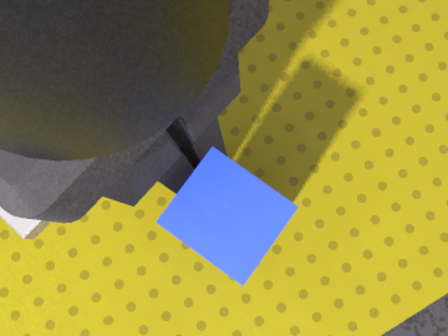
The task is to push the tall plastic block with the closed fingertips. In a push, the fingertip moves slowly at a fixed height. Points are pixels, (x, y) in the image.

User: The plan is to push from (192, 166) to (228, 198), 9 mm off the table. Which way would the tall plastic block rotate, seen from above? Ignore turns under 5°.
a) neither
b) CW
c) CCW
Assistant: b
